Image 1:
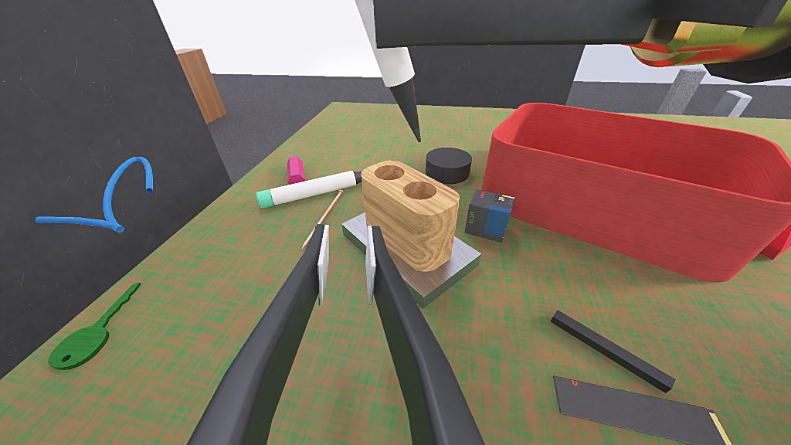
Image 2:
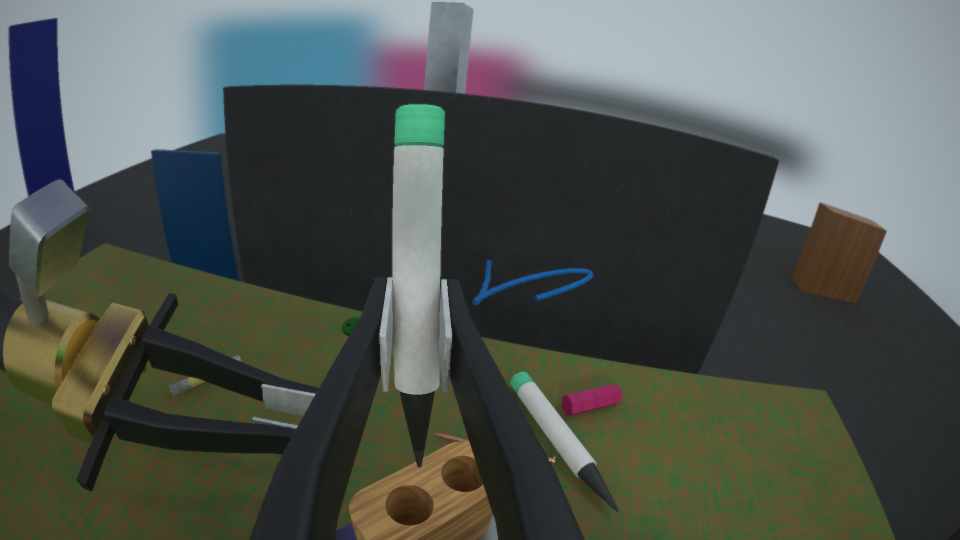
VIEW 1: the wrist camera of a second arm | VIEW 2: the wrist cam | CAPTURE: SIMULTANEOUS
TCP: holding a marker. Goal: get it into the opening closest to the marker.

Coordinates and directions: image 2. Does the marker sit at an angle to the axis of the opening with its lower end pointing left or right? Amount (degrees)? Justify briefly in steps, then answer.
Lower end at [419, 466]
50 mm back along its center line: [416, 345]
If it were straight, that would be at [420, 372]
The difference has a component of 3.7 px left
At about 3.13 px/mm, that's 3.7 / 3.13 = 1.2 mm
Its tail end leans asin(1.2 / 50) = 1° that way, so its lower end points right
Answer: 1 degree right

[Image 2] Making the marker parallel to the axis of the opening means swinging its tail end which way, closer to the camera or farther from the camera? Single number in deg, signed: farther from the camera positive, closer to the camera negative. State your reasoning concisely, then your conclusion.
If it were straight, the marker would be seen about 35° from end-on
It's seen about 53° from end-on
Its tail end leans 53 - 35 = 18° farther from the camera, so its lower end points closer to the camera
Answer: -18
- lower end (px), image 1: [419, 141]
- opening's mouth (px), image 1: [419, 190]
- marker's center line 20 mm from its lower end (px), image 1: [409, 108]
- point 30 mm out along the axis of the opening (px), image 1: [421, 144]
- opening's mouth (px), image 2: [409, 504]
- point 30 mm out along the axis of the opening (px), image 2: [407, 466]
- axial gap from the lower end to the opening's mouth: 29.9 mm
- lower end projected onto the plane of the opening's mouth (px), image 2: [419, 504]
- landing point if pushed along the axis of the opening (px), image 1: [418, 186]

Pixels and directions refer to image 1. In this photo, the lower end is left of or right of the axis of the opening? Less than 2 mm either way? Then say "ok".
ok

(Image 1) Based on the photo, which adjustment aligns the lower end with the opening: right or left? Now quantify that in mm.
1.1 mm right
